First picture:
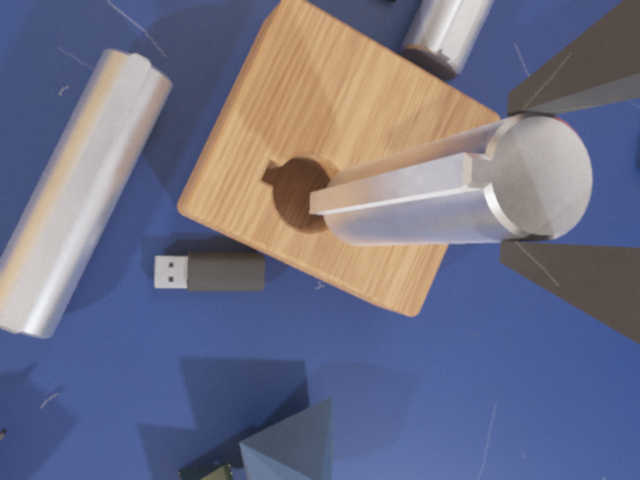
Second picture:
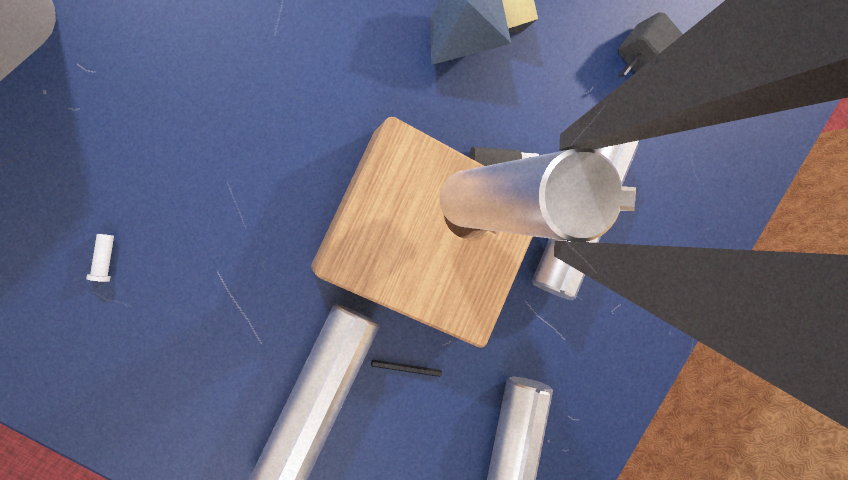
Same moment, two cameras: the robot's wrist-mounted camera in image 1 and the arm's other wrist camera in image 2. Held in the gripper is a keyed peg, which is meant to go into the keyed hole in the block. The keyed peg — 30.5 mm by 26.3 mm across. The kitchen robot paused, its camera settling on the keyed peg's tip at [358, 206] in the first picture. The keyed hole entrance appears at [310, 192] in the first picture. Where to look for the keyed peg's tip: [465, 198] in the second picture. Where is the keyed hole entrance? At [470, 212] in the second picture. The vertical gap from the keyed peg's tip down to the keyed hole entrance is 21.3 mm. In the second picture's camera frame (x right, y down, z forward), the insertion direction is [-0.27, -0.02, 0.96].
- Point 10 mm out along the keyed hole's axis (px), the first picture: [319, 191]
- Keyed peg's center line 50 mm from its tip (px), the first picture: [427, 194]
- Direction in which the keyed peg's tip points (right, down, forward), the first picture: [-0.32, 0.02, 0.95]
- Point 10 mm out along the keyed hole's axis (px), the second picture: [477, 211]
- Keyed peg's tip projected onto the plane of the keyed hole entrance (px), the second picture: [451, 201]
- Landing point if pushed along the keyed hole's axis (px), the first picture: [338, 207]

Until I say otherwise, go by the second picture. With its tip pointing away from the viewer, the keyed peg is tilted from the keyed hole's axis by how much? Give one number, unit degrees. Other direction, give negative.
2

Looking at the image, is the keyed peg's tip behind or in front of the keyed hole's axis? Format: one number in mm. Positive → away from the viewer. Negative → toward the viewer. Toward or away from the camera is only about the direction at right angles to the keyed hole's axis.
-9.5

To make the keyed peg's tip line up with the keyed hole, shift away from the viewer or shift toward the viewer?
Away

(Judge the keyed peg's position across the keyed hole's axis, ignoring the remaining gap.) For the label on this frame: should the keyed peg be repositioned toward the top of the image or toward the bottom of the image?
Bottom

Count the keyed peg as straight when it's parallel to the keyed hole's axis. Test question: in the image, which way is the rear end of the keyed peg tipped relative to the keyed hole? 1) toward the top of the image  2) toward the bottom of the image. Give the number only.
2

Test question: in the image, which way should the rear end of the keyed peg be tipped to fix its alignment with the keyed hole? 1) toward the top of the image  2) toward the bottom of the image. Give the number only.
1

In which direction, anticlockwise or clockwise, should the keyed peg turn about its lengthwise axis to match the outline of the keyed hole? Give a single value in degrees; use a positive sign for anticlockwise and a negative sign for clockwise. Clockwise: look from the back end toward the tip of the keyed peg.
-22

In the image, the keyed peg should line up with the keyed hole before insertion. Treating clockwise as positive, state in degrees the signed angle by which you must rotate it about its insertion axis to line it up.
+22°
